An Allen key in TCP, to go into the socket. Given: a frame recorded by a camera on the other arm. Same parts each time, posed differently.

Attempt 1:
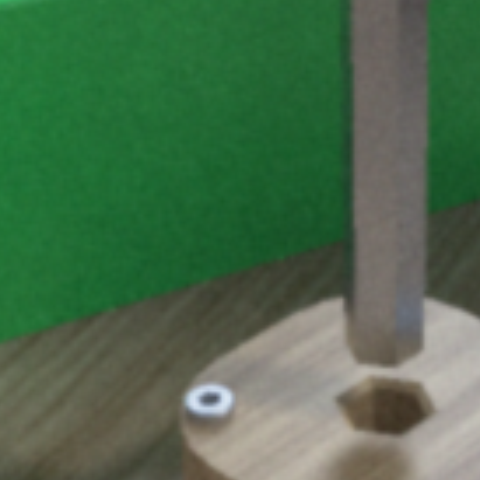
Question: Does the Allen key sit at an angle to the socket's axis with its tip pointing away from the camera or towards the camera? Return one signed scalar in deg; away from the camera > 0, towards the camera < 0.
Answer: 0
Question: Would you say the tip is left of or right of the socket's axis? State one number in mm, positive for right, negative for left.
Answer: -0.1
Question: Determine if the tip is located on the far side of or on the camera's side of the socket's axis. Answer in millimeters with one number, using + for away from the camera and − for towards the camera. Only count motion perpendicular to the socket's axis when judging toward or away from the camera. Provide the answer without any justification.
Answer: 0.1
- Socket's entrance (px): (385, 405)
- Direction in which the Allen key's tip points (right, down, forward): [-0.03, 0.84, 0.54]

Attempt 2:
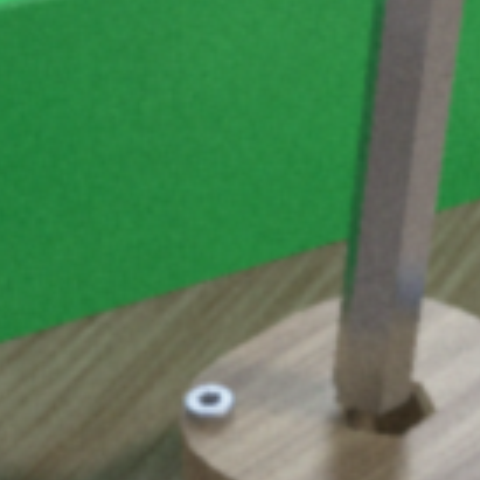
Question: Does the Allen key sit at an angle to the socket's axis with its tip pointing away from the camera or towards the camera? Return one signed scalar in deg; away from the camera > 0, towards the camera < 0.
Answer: 3
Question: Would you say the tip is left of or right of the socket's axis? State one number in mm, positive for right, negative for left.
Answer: -1.4
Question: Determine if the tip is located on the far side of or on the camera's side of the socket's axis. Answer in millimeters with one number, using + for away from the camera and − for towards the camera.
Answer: -0.1
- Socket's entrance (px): (385, 405)
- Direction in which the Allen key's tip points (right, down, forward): [-0.13, 0.81, 0.57]

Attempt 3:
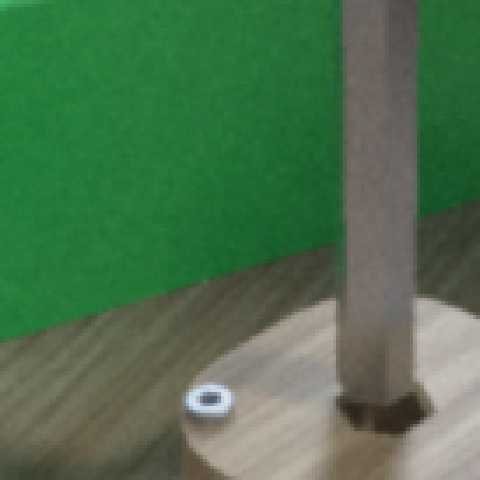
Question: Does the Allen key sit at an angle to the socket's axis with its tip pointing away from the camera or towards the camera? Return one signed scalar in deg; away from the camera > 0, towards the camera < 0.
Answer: -2
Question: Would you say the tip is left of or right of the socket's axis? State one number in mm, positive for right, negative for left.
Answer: -1.0
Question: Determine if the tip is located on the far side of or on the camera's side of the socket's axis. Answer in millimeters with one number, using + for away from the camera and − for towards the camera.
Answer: 1.6
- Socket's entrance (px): (385, 405)
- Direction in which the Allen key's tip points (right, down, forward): [-0.03, 0.86, 0.51]

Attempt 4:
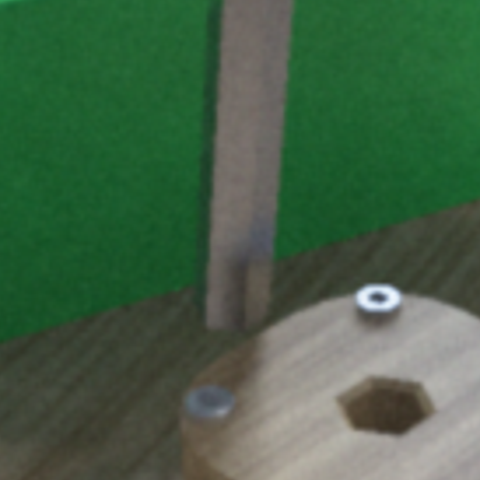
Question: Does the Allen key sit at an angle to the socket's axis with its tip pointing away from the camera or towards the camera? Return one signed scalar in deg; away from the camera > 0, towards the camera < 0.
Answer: 5
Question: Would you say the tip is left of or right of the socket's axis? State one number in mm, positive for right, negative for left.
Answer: -14.7
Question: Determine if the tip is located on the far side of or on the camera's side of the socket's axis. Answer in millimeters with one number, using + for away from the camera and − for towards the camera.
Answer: 15.4
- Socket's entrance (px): (385, 405)
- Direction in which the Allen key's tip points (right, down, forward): [-0.13, 0.79, 0.60]

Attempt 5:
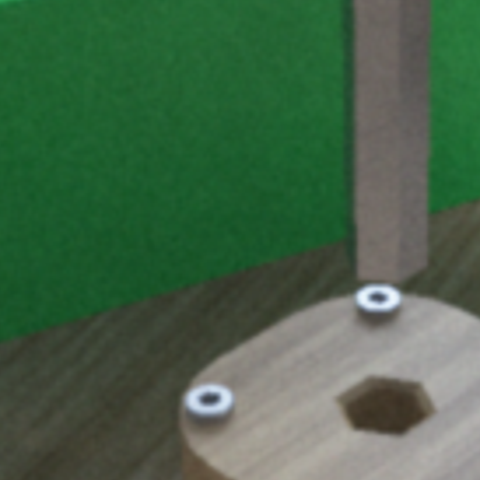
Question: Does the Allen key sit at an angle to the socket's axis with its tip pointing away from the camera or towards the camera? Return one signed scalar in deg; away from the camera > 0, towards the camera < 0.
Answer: 0
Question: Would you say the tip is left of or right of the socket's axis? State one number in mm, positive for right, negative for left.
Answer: 0.0
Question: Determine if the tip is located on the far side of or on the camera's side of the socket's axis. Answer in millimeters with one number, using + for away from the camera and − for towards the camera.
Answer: 0.0
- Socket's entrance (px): (385, 405)
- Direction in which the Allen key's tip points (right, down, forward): [-0.03, 0.84, 0.54]

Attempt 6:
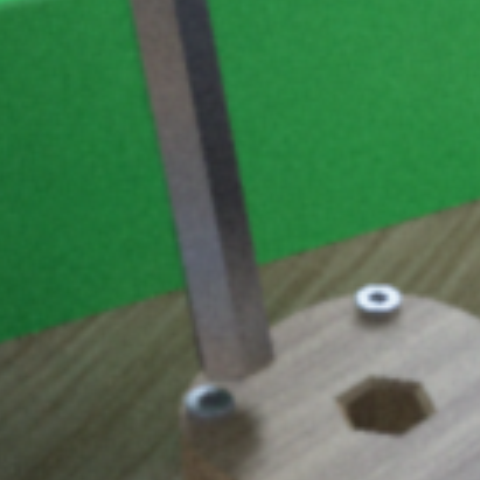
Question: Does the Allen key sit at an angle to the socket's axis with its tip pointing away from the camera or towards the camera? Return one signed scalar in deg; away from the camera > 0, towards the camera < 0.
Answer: -13
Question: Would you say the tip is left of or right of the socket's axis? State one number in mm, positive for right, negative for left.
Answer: -13.6
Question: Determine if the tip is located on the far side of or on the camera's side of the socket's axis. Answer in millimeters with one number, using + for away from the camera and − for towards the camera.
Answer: 1.7
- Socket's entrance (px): (385, 405)
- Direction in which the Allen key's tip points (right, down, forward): [0.13, 0.93, 0.35]

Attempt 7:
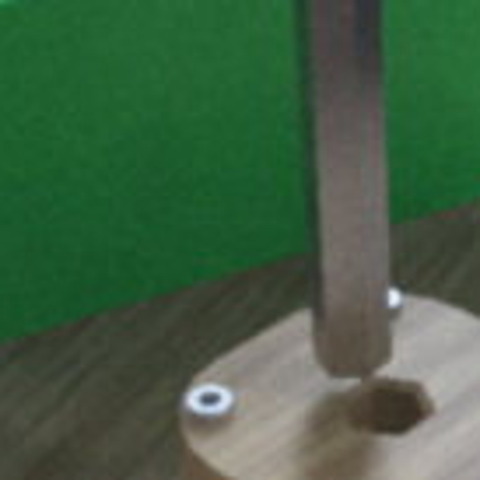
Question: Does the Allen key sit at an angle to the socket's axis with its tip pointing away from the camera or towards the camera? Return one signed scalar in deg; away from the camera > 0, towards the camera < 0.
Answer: 0
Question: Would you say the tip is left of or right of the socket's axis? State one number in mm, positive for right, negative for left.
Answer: -3.0
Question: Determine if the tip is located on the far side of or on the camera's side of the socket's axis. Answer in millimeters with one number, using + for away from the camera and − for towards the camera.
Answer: 3.1
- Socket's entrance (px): (385, 405)
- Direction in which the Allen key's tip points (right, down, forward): [0.00, 0.84, 0.54]

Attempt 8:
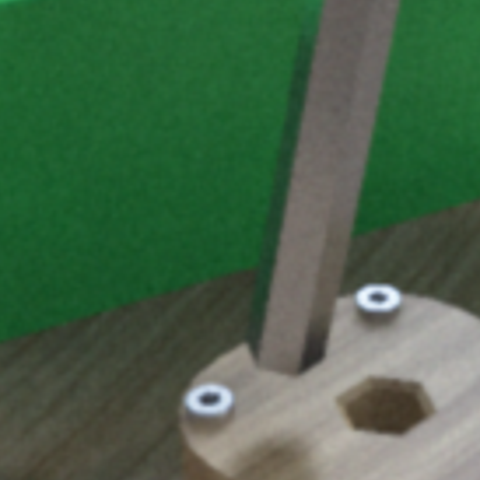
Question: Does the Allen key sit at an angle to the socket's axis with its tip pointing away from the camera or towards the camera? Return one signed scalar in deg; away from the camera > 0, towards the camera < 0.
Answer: 4
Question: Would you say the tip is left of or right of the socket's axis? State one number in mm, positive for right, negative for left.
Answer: -9.3
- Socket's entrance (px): (385, 405)
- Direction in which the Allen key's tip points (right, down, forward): [-0.21, 0.79, 0.57]
